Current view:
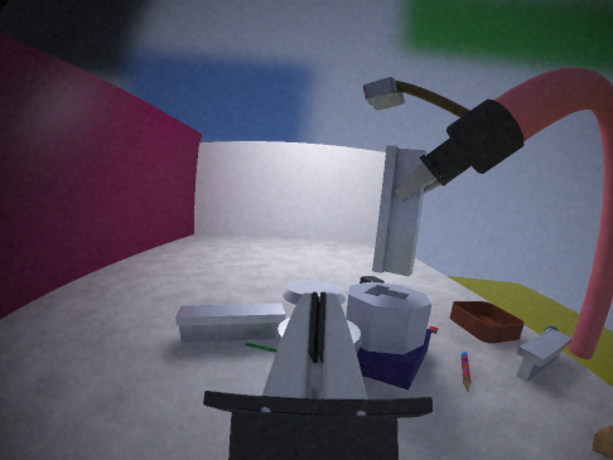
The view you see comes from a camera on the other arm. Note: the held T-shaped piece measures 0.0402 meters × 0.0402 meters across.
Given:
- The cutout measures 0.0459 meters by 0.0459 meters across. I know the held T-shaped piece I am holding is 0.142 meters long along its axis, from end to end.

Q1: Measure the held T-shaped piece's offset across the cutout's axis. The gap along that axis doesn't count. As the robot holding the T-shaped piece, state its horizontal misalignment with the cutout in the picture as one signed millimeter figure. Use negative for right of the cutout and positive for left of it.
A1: -3 mm
